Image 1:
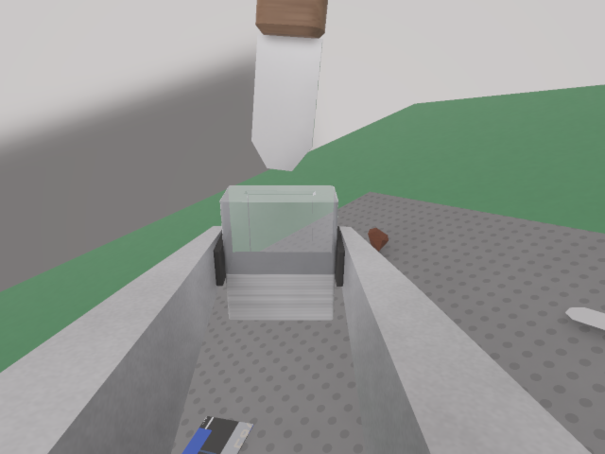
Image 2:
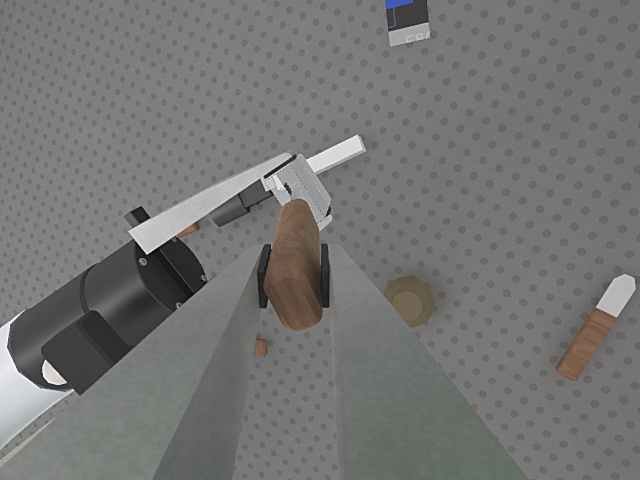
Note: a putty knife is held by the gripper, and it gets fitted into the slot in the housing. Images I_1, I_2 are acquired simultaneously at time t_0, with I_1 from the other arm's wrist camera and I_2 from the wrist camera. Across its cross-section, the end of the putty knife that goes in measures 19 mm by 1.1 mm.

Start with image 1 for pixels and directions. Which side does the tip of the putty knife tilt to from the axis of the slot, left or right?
left
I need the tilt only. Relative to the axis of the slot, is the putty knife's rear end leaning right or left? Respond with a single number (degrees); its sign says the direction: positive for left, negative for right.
-5.3
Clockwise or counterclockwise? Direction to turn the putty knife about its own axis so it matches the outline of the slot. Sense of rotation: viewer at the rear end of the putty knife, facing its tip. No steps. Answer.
counterclockwise
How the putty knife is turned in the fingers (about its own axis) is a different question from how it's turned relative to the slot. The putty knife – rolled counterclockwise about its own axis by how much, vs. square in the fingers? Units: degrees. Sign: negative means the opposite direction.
22.5
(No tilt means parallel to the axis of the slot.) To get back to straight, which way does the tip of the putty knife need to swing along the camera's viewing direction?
Away from the camera
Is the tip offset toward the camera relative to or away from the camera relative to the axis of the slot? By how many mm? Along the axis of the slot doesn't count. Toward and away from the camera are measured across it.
away, 6 mm
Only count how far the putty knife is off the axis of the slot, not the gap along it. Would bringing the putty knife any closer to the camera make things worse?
No
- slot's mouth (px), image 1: (280, 192)
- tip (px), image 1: (279, 169)
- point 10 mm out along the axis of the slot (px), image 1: (279, 160)
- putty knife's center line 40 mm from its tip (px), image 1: (290, 29)
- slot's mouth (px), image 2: (295, 200)
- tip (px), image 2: (302, 196)
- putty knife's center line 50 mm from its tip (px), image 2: (299, 229)
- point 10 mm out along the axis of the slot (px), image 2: (291, 205)
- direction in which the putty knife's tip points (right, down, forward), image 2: [-0.01, -0.36, 0.93]
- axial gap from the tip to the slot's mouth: 6 mm
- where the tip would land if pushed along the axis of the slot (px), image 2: (304, 193)
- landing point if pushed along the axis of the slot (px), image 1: (279, 186)
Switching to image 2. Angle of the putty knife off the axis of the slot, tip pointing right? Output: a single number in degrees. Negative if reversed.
-7.3
